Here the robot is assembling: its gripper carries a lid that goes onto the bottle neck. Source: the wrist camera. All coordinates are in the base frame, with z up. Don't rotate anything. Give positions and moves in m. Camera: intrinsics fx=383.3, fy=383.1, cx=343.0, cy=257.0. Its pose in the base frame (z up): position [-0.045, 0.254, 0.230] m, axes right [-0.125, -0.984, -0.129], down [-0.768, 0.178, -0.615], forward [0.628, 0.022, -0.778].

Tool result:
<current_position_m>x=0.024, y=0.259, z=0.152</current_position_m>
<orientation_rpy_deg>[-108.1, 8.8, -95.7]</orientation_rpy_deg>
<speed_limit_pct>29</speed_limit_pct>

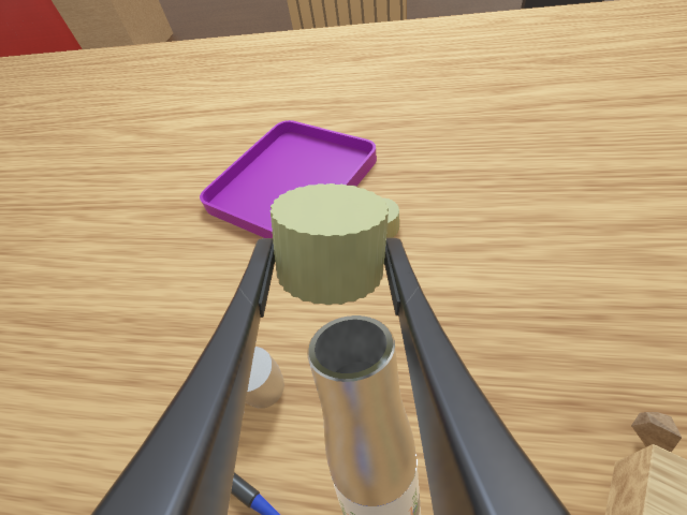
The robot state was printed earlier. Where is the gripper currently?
x=0.024, y=0.259, z=0.152
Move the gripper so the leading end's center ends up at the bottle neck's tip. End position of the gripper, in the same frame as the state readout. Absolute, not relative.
x=0.007, y=0.257, z=0.141
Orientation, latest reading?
[-108.1, 8.8, -95.7]
